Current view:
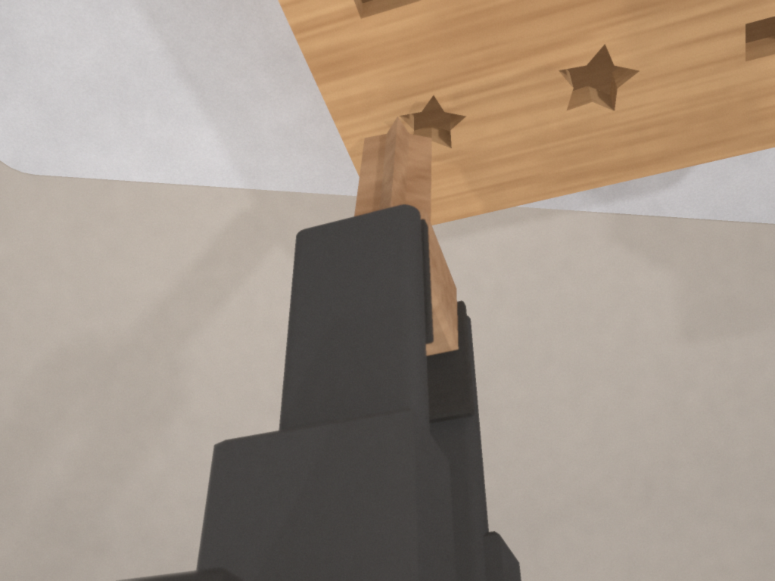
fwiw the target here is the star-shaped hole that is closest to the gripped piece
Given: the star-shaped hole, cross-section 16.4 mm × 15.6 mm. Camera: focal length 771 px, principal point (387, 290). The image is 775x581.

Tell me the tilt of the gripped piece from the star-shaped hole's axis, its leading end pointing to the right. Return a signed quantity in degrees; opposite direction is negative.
1
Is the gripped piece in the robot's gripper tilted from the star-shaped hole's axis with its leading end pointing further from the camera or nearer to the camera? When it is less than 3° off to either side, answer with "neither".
Further
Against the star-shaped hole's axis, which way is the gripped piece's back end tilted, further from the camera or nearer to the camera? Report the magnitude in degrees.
5° nearer
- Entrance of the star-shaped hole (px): (432, 125)
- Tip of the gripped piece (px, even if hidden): (398, 146)
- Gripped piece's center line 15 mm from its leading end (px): (395, 182)
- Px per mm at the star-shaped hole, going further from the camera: 3.4
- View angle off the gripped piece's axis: 32°
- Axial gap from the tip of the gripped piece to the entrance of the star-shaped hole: 8.7 mm
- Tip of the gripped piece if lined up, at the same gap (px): (432, 146)
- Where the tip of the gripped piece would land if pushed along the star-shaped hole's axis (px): (399, 124)
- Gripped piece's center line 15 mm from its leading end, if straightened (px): (397, 186)
